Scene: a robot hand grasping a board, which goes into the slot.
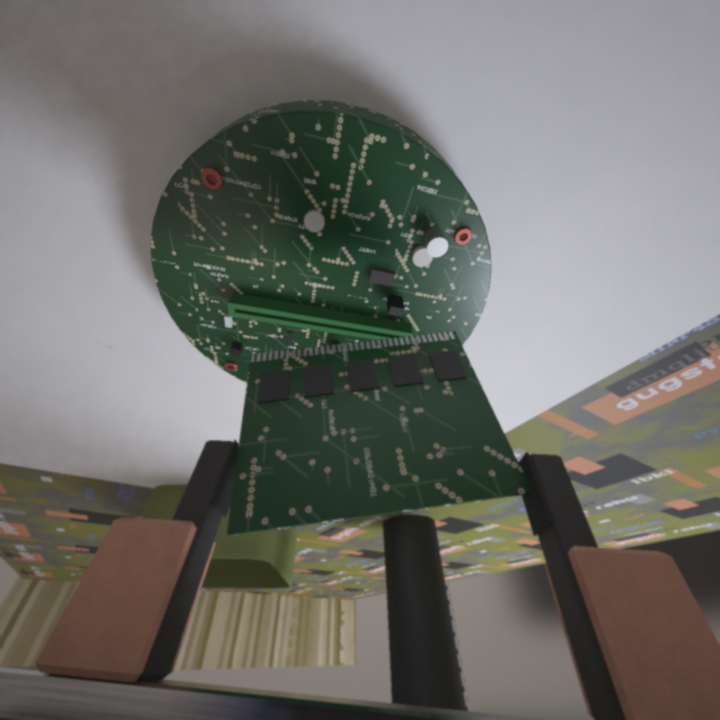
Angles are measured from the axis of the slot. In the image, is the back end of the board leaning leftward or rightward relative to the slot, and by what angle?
Rightward, 7°
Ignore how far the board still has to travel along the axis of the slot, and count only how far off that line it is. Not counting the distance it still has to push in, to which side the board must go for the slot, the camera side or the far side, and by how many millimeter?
To the far side, 11.2 mm.
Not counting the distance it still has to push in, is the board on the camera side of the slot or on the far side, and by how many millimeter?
On the camera side, 11.2 mm.
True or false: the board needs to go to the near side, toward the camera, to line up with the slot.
False
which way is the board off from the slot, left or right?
right
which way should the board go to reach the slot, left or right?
left
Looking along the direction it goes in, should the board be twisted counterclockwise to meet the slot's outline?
No.
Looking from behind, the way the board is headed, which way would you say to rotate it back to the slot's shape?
Clockwise.
